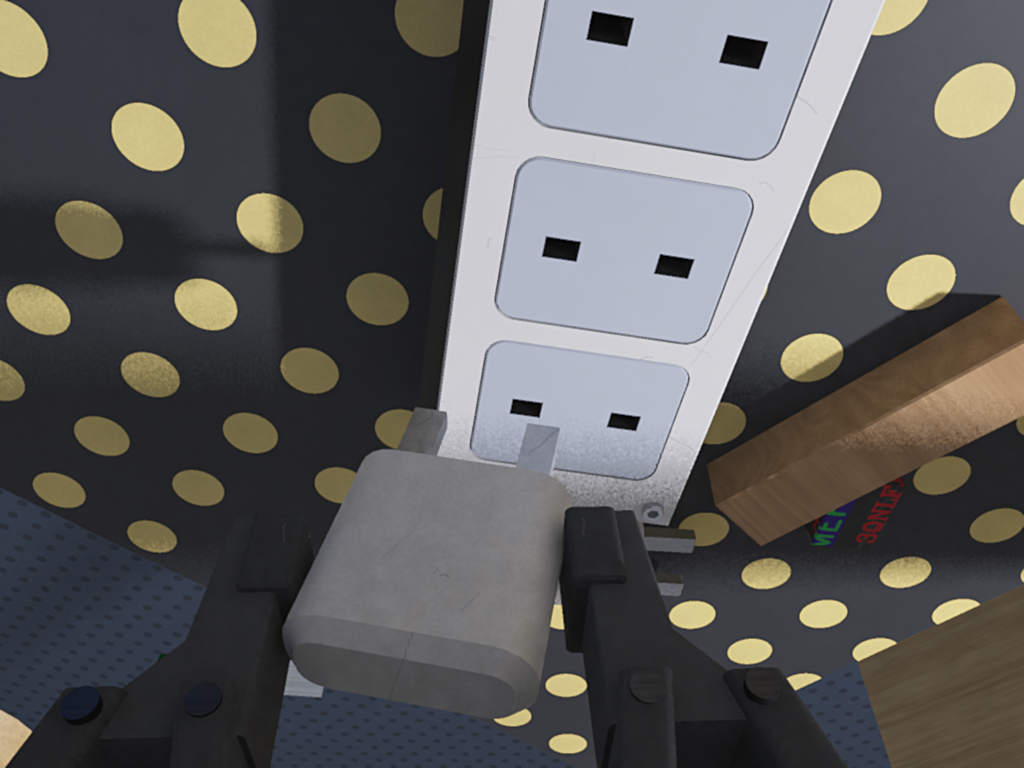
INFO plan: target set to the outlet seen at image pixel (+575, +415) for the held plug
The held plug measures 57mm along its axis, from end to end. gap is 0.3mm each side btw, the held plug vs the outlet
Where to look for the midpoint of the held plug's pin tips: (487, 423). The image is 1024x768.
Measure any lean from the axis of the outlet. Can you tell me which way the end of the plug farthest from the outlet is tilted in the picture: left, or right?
Left
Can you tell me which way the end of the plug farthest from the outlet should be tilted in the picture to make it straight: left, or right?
Right
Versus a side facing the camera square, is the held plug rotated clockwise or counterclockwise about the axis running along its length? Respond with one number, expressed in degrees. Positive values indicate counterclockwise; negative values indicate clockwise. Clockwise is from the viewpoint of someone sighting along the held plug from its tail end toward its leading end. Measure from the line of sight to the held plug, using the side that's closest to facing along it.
13
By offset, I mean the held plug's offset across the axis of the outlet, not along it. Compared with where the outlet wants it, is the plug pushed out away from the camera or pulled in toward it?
Pulled in
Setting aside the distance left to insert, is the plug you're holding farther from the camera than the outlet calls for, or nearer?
Nearer
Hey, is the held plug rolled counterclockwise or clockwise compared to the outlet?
Counterclockwise
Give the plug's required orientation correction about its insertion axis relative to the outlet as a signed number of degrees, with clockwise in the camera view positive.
8°
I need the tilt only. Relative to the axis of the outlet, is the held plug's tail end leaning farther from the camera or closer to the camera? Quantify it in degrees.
1° closer
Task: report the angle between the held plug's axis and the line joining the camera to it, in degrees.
42
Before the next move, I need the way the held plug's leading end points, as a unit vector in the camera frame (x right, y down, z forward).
[0.19, -0.60, 0.77]
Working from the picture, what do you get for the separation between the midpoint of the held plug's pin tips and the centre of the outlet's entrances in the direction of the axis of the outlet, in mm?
19
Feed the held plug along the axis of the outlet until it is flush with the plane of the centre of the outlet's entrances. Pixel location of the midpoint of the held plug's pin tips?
(492, 362)
